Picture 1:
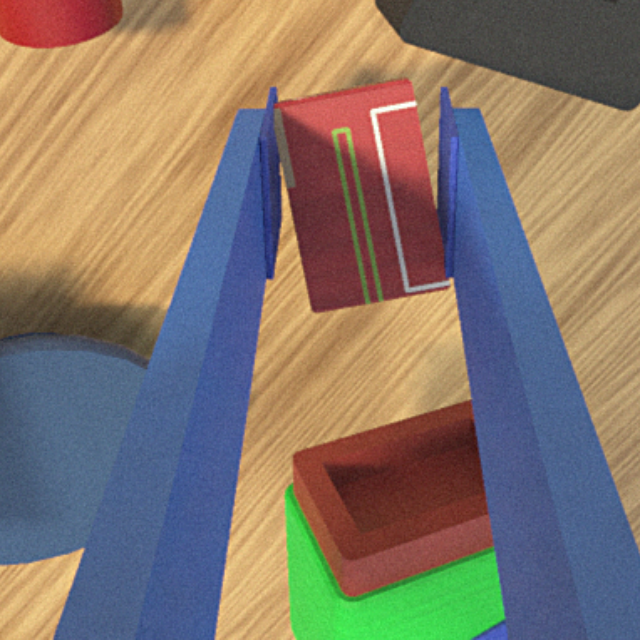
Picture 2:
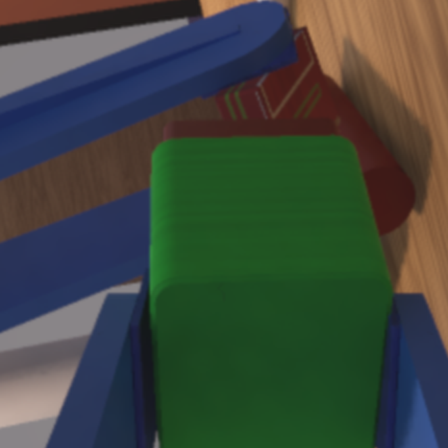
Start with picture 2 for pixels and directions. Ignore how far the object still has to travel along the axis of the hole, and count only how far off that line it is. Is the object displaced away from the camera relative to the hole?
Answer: Yes

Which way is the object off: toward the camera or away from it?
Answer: Away from the camera, 5.5 mm.

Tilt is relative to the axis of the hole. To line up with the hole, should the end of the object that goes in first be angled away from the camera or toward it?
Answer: away

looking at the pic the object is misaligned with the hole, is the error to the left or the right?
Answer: to the right

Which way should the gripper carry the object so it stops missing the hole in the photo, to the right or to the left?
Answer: It should carry it to the left.

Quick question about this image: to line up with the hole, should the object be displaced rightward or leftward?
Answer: It should be displaced leftward.

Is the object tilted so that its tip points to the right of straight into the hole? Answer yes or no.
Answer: no

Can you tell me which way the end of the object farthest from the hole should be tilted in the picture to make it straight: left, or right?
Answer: Left
